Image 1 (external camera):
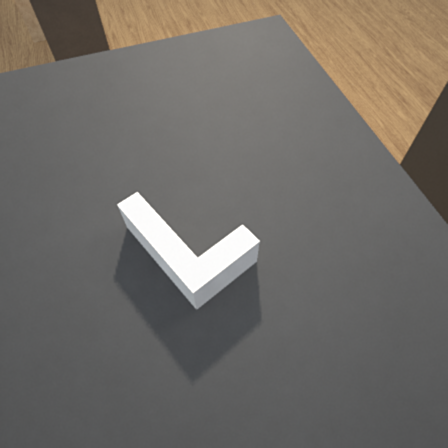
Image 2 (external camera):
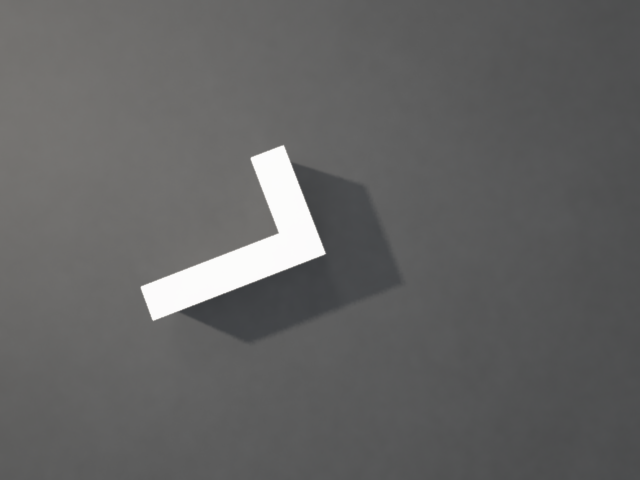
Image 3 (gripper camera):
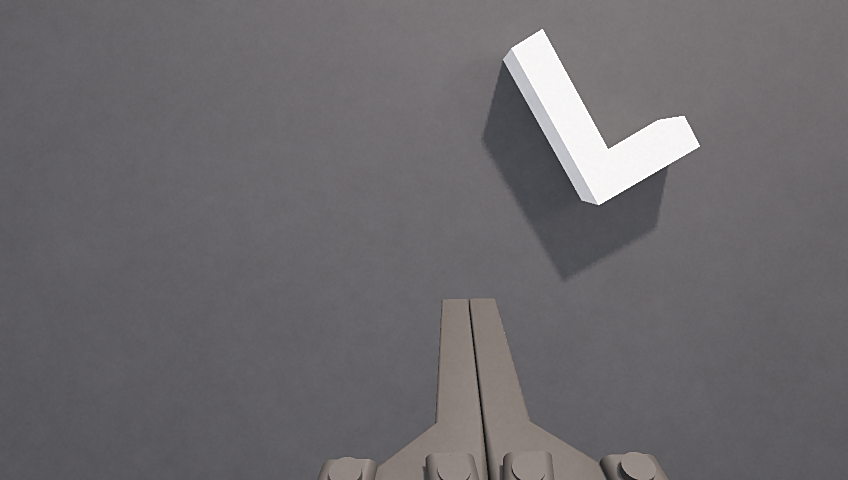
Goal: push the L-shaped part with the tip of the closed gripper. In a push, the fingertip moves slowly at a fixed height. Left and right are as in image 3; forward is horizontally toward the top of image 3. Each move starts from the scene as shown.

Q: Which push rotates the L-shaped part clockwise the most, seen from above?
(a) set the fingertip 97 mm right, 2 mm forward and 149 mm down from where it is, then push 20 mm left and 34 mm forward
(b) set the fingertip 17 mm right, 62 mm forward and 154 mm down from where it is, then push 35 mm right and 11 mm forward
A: (b)
